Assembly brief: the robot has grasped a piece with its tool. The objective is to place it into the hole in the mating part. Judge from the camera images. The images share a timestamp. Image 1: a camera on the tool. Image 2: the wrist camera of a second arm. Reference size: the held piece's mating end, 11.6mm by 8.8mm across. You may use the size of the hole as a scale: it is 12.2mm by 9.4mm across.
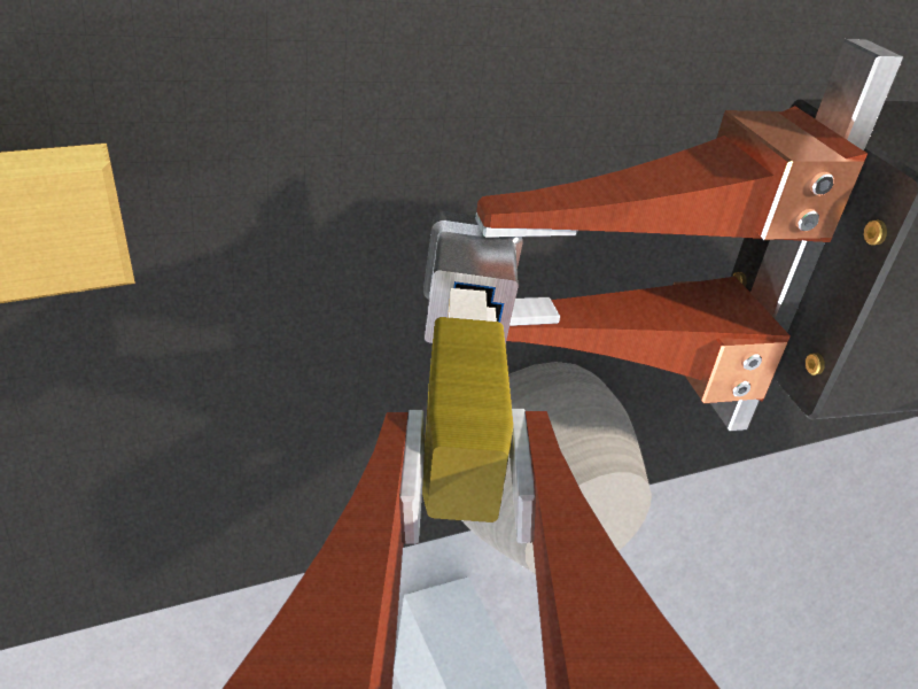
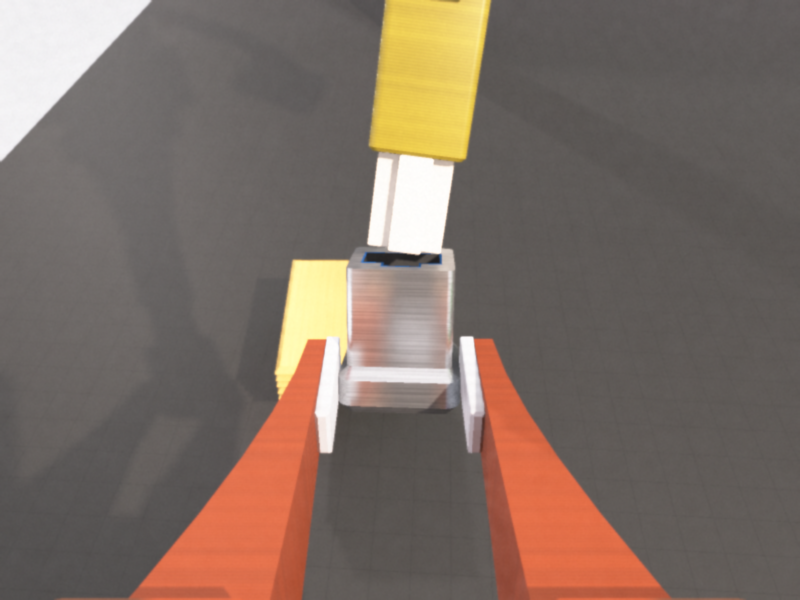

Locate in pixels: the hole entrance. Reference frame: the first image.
(470, 312)
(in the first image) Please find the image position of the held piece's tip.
(465, 316)
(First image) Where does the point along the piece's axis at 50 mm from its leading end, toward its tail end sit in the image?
(466, 481)
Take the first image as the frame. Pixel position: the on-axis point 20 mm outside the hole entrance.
(467, 375)
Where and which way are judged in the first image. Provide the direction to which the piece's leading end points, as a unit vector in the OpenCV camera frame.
[0.00, -0.48, 0.88]
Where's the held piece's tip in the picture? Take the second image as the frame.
(403, 245)
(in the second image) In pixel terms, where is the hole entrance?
(402, 258)
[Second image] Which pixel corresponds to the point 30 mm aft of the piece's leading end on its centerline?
(429, 53)
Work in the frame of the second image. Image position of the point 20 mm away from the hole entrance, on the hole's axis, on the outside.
(404, 132)
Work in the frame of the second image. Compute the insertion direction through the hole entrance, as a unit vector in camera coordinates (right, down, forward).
[-0.01, 0.96, 0.28]
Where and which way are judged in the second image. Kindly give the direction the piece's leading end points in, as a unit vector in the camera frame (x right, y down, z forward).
[-0.13, 0.95, 0.29]
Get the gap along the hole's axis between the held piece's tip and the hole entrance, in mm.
1.9 mm
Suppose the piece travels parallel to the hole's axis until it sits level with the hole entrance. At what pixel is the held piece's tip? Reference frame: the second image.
(403, 256)
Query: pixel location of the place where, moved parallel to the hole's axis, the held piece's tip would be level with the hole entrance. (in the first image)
(465, 311)
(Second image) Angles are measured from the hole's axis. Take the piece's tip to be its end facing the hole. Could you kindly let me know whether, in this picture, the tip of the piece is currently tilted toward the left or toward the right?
The tip is tilted toward the left.
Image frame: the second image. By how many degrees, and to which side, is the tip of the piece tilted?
7° to the left
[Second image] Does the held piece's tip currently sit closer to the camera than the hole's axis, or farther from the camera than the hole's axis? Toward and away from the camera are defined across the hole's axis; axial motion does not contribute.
farther
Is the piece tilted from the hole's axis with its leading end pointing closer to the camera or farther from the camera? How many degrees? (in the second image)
farther, 1°
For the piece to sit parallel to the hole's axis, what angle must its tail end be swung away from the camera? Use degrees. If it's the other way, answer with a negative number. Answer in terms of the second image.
1
